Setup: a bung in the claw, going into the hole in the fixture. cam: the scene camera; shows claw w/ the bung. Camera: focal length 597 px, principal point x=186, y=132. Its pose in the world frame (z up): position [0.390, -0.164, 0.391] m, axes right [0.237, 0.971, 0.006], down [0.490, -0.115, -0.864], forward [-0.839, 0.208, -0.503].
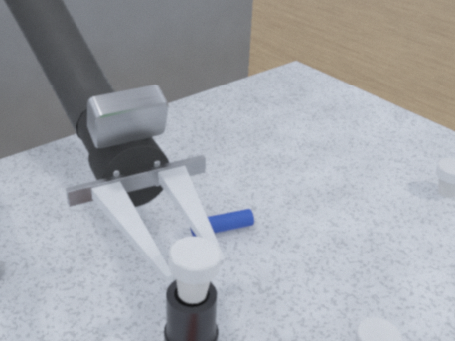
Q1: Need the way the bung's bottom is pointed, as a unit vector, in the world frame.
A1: [0.01, -0.04, -1.00]
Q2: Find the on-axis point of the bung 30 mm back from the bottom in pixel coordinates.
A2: x=194, y=258
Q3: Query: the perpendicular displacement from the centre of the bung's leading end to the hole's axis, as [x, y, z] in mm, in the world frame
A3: [-0.9, -0.1, 0.0]
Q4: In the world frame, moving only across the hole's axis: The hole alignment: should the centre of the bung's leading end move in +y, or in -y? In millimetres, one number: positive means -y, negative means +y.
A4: 0.1
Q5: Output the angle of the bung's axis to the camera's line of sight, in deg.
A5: 46 degrees
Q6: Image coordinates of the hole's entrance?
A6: x=191, y=294
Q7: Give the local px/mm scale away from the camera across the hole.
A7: 1.1
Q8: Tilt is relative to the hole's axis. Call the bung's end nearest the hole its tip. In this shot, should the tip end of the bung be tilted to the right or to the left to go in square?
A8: It should be tilted to the right.
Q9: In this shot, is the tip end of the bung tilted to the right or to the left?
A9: It's tilted to the left.
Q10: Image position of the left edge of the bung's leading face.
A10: x=178, y=292
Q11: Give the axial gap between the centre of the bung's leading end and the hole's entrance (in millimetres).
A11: 1.5 mm
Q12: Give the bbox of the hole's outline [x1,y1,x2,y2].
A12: [173, 281, 209, 307]
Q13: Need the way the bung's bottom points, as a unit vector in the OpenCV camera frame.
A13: [-0.05, 0.87, 0.49]
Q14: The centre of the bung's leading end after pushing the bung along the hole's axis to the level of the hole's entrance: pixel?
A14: x=192, y=294
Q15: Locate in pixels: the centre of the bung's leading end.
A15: x=192, y=293
